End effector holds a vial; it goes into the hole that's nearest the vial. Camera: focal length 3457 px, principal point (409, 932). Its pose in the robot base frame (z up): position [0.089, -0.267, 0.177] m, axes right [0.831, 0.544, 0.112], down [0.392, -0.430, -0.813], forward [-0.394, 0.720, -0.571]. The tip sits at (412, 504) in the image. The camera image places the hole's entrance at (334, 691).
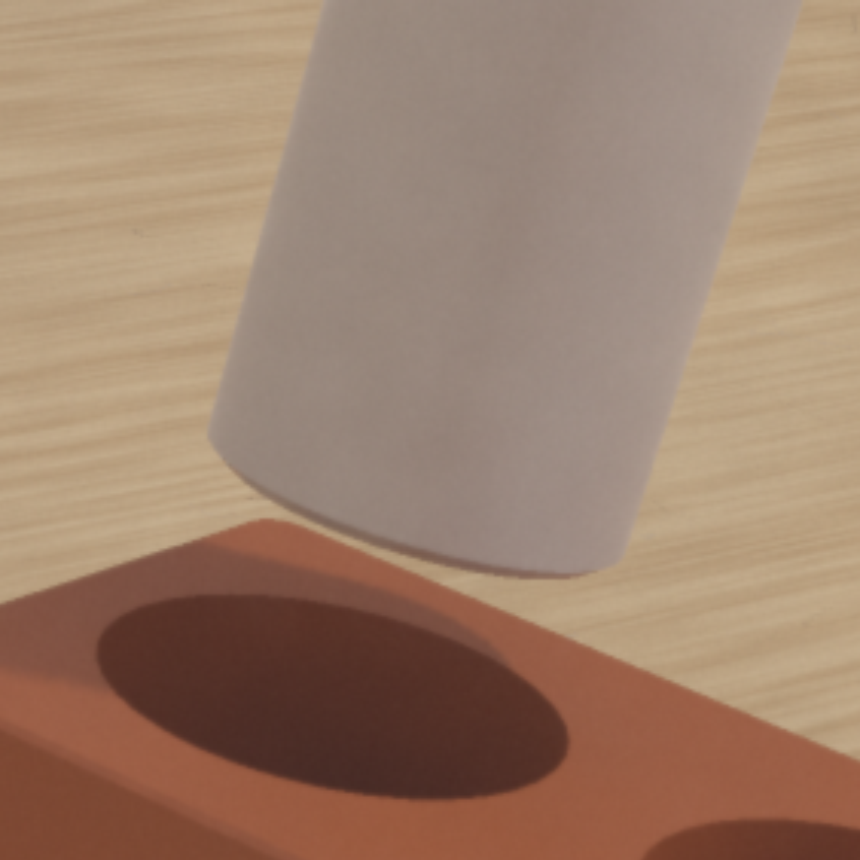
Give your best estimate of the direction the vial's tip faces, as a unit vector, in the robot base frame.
[-0.02, -0.28, -0.96]

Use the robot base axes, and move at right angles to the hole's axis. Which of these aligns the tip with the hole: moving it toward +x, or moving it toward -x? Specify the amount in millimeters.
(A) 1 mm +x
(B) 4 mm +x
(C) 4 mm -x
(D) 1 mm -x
A

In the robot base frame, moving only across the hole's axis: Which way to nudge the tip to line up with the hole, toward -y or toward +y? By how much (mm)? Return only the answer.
-y, 7 mm

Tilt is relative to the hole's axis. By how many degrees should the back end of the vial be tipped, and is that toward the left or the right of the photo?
4°, toward the left.

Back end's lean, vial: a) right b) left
a

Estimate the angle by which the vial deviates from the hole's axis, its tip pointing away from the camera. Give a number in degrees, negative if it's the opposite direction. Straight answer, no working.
-4

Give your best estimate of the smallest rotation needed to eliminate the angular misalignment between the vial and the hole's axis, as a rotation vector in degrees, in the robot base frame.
[6, -1, 0]

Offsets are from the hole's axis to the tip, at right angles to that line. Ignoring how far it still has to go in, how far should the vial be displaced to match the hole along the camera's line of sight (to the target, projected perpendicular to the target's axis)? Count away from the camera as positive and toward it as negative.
-7 mm

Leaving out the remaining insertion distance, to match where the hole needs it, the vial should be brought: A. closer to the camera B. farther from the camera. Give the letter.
A
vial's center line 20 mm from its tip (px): (509, 178)
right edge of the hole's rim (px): (569, 744)
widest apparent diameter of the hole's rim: 481 px
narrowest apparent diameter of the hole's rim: 181 px
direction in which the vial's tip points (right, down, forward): [-0.28, 0.89, 0.36]
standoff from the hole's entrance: 10 mm
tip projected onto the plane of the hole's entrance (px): (378, 657)
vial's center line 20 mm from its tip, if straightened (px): (485, 177)
